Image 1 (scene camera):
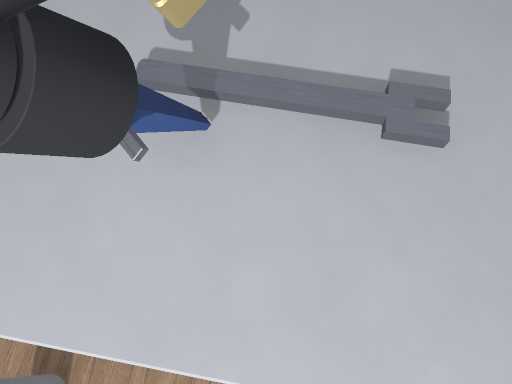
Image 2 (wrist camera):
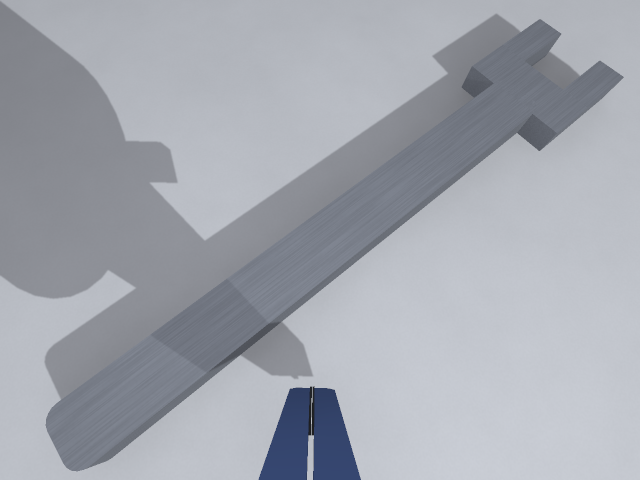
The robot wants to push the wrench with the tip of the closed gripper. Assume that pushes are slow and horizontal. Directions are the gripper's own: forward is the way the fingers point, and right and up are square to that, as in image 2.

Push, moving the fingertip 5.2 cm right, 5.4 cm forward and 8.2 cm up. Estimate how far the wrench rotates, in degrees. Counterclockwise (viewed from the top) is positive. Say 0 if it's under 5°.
0

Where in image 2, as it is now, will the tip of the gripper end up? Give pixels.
[439, 150]

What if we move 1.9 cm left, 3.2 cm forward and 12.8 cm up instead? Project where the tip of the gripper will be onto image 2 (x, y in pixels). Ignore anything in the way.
[265, 2]

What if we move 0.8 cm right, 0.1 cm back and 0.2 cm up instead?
[338, 392]
